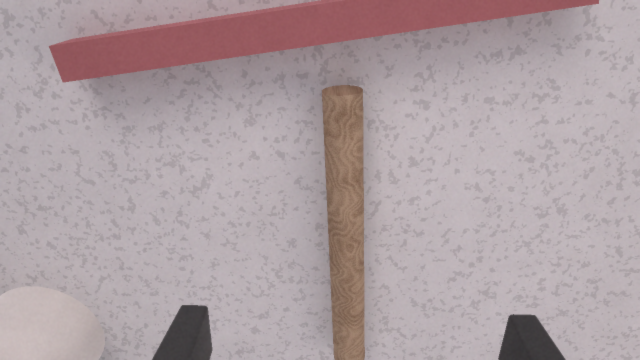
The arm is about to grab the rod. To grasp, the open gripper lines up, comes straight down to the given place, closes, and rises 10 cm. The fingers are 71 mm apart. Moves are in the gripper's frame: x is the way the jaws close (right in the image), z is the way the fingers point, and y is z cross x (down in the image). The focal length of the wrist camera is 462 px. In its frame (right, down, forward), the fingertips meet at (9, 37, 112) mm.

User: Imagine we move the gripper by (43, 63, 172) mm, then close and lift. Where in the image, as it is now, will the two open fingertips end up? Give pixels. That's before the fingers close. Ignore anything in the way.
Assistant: (349, 212) and (461, 214)

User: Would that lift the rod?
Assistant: No

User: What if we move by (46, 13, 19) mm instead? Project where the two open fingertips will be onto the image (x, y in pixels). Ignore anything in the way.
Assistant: (386, 321) and (632, 328)

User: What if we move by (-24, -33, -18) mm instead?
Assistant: (35, 255) and (434, 265)
